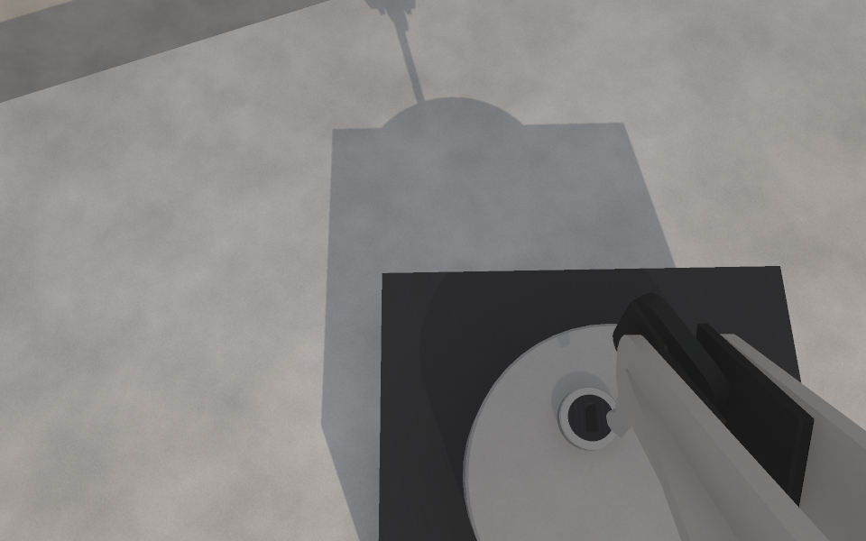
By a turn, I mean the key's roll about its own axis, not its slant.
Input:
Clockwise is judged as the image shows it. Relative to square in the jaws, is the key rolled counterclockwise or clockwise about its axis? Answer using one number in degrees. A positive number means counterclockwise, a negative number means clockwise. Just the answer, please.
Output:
27
